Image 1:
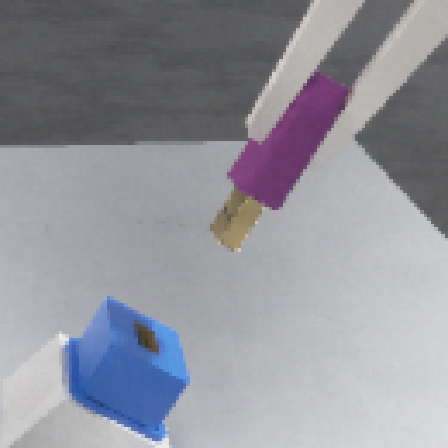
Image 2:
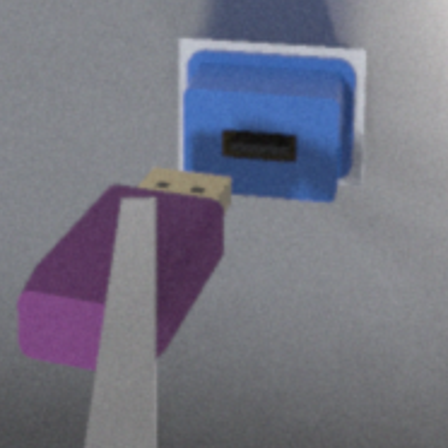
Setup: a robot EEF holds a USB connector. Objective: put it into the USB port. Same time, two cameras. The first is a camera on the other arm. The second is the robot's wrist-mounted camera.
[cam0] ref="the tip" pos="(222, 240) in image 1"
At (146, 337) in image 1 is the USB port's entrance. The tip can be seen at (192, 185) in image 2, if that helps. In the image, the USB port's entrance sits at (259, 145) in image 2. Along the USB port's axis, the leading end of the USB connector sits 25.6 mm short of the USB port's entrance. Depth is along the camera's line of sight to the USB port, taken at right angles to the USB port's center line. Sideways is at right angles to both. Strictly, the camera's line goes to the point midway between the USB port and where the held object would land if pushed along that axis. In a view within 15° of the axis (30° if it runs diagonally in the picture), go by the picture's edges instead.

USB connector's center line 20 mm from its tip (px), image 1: (271, 162)
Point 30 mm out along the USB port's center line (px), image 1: (219, 225)
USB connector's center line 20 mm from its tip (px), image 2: (145, 248)
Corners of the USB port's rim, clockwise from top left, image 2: (221, 128), (297, 134), (296, 163), (221, 157)
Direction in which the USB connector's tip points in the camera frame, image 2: [0.29, -0.21, 0.93]
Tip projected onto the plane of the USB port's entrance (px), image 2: (221, 118)
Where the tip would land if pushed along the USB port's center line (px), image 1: (161, 334)

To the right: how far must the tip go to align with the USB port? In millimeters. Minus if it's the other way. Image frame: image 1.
-2

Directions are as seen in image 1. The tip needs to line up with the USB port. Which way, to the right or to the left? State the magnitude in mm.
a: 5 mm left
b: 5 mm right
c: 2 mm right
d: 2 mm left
d

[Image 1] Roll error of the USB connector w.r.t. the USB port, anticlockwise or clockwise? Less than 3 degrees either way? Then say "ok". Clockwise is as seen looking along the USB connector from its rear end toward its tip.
ok

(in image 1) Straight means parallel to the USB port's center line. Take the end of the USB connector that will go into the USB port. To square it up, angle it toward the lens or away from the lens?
Away from the lens

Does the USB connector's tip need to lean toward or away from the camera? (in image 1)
It needs to lean away from the camera.

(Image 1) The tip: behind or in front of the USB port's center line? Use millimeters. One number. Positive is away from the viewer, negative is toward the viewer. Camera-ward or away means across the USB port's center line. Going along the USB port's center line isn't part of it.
+8

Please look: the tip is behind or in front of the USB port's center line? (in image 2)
In front
